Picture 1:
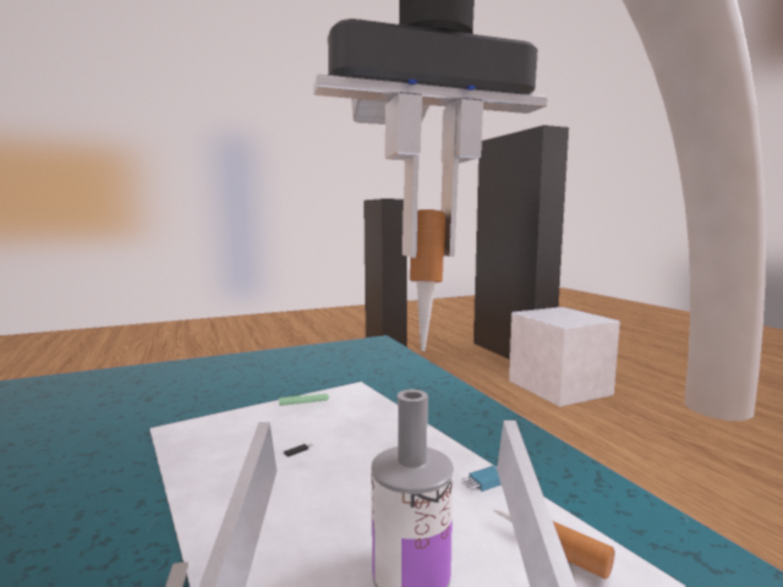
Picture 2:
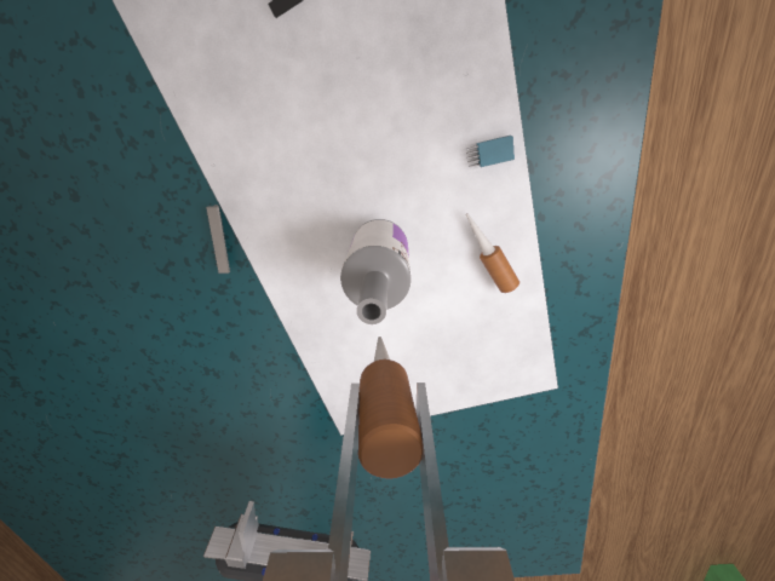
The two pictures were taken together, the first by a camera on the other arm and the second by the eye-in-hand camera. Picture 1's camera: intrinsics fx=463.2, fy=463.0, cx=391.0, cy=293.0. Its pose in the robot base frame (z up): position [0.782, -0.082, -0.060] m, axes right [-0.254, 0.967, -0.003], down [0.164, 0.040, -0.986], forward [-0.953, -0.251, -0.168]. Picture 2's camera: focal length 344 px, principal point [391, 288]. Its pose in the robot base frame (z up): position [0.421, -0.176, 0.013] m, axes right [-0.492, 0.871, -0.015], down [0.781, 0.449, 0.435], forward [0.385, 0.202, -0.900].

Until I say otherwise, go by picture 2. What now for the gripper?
Swing the held nozzle's rear end 4° left and 10° farther from the camera, pivoting on its leading end. Move the held nozzle 6.4 mm left. Then push it straight in.
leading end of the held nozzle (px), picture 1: [423, 350]
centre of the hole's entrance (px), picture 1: [412, 395]
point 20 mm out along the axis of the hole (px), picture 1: [412, 363]
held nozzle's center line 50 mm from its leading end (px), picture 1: [426, 268]
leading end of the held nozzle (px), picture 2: [379, 338]
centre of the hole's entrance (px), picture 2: [371, 311]
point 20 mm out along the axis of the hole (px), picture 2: [369, 329]
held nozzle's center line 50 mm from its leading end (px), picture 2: [385, 391]
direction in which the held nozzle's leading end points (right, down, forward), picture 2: [-0.07, -0.28, 0.96]
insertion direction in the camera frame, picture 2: [0.02, -0.43, 0.90]
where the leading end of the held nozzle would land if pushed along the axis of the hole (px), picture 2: [381, 312]
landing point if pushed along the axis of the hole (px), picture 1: [422, 394]
